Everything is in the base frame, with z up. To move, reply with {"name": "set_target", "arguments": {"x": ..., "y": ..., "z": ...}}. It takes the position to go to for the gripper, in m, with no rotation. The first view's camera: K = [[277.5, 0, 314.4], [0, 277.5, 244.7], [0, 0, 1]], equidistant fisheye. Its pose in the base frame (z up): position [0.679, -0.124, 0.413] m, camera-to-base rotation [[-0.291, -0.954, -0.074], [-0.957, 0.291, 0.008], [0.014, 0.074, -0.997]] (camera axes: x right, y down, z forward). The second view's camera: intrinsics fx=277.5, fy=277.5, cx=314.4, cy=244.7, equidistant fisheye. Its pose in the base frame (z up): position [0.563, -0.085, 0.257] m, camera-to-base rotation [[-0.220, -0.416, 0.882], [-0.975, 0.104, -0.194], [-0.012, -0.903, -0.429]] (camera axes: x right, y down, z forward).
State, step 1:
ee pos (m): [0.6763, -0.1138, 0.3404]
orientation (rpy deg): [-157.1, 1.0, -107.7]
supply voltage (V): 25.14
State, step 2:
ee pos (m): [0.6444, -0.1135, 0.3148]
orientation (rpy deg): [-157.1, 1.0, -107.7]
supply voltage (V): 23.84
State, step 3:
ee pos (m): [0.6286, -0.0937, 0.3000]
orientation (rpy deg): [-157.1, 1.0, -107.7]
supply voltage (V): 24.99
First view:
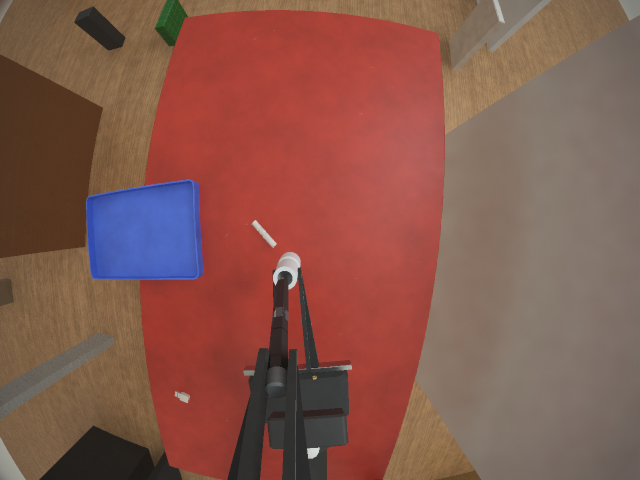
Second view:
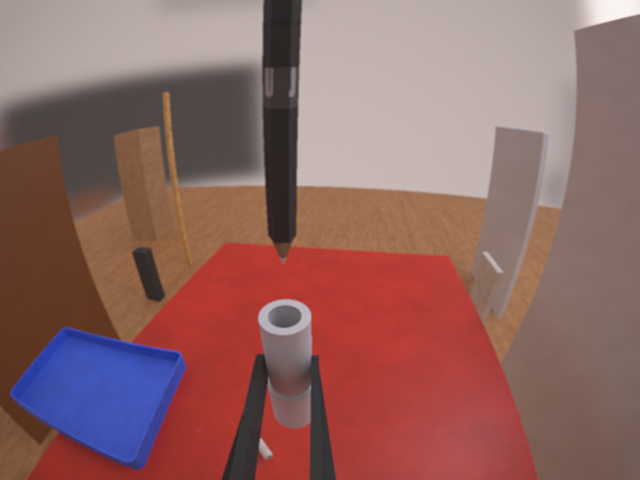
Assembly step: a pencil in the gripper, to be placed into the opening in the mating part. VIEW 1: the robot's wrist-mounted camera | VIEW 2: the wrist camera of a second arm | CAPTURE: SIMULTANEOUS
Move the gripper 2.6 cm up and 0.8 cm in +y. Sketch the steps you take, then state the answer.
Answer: Now at [0.6286, -0.0937, 0.3000]
Move by [0.0000, 0.0080, 0.0260]
x: 0.6286 + 0.0000 = 0.6286
y: -0.0937 + 0.0080 = -0.0857
z: 0.3000 + 0.0260 = 0.3260
Answer: {"name": "set_target", "arguments": {"x": 0.6286, "y": -0.0857, "z": 0.3260}}
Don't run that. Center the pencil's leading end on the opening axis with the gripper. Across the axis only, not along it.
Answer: {"name": "set_target", "arguments": {"x": 0.6237, "y": -0.0923, "z": 0.2998}}
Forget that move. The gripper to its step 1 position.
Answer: {"name": "set_target", "arguments": {"x": 0.6763, "y": -0.1138, "z": 0.3404}}
